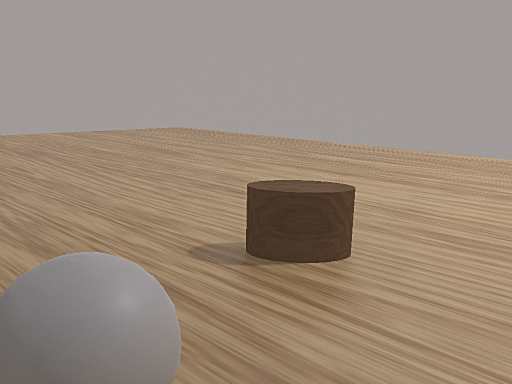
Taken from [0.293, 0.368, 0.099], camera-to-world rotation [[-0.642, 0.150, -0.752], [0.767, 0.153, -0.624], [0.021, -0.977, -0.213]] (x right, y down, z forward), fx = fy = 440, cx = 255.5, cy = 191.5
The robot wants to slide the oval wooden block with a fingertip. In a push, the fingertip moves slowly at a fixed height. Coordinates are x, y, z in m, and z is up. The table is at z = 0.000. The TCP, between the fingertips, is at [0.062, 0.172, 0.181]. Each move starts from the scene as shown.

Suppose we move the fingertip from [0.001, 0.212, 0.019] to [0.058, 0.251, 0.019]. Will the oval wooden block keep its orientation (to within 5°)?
No

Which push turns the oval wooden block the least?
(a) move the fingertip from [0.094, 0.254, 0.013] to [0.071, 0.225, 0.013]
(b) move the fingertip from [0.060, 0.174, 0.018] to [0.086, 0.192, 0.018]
(a)

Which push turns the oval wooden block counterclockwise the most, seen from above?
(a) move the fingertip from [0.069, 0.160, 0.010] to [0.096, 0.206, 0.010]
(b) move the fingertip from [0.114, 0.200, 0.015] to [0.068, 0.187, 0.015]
(a)

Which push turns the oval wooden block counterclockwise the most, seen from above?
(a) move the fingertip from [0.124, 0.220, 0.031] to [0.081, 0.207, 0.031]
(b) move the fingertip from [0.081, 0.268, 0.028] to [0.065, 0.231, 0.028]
(b)

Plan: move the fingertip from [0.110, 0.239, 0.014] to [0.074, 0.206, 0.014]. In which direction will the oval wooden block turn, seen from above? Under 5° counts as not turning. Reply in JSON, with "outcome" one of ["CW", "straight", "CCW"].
{"outcome": "CW"}

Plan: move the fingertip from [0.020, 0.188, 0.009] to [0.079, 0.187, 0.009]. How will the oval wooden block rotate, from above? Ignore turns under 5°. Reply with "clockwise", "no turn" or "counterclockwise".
counterclockwise

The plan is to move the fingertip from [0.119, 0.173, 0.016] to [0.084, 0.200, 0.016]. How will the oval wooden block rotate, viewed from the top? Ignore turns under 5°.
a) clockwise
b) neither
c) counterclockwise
b

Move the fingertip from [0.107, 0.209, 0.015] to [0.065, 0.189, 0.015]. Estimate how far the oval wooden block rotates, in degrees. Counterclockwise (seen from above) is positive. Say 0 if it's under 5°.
-47
